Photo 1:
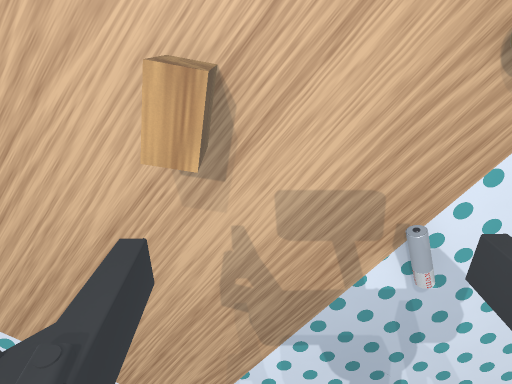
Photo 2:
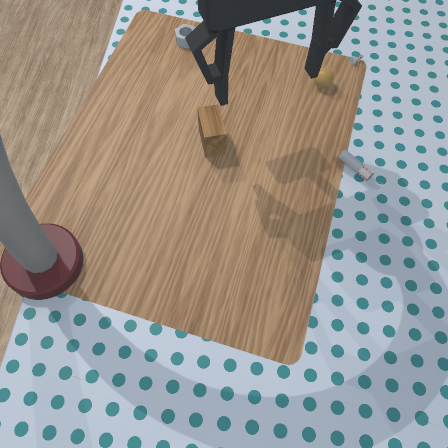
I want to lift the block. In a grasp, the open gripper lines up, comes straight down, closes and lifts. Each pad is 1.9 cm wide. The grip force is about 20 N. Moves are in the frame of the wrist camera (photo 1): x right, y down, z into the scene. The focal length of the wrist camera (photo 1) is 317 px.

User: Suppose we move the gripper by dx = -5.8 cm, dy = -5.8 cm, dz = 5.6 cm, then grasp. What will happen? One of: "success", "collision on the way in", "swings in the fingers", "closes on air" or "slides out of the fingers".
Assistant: success
